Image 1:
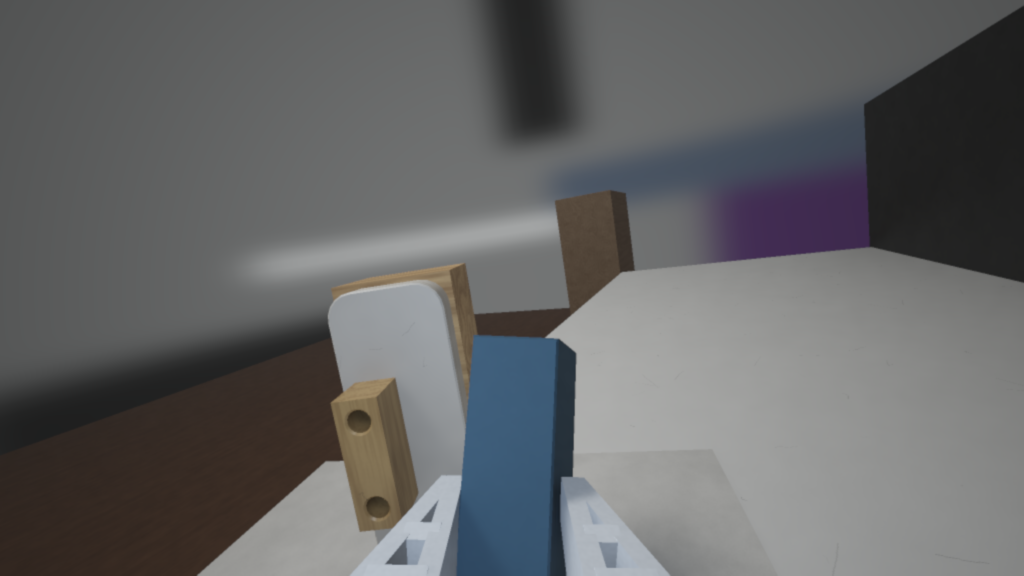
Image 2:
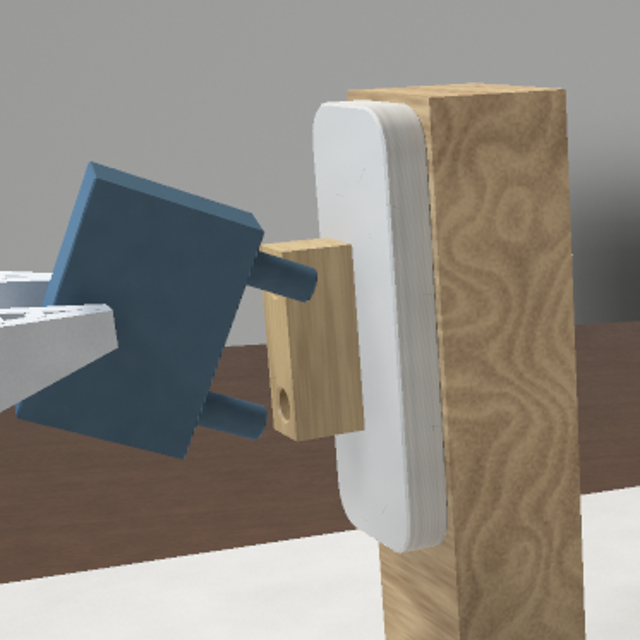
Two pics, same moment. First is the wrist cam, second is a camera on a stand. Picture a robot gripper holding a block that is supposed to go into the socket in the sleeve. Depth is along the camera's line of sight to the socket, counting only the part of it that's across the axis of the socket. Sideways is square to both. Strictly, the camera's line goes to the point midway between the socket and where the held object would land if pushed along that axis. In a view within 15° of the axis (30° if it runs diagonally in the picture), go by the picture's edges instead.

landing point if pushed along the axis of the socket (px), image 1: [547, 414]
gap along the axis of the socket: 22.7 mm
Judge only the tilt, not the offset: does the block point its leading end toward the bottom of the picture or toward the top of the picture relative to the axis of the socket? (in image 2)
down
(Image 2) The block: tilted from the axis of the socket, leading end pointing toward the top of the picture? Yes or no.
no
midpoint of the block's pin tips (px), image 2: [286, 355]
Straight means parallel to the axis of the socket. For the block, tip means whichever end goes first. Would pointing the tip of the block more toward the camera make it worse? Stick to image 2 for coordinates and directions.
Yes
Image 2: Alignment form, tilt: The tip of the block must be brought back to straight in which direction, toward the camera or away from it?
The tip must be brought back 3° away from the camera.
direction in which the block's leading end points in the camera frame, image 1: [0.24, 0.23, 0.94]
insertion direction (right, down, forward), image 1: [0.05, -0.14, 0.99]
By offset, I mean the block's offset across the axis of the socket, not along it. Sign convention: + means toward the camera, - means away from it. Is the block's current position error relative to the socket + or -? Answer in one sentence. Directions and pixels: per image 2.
The error is +.
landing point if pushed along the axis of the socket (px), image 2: [379, 342]
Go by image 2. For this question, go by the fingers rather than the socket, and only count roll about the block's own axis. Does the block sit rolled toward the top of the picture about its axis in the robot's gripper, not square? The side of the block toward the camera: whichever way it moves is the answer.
no
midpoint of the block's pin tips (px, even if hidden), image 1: [550, 449]
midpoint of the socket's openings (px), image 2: [277, 343]
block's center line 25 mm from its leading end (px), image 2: [177, 324]
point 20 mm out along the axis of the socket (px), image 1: [341, 503]
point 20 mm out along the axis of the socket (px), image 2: [204, 353]
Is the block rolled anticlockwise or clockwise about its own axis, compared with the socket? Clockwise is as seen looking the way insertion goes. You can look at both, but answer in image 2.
clockwise
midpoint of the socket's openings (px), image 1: [367, 466]
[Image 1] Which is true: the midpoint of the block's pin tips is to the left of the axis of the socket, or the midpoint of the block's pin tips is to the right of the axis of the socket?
right
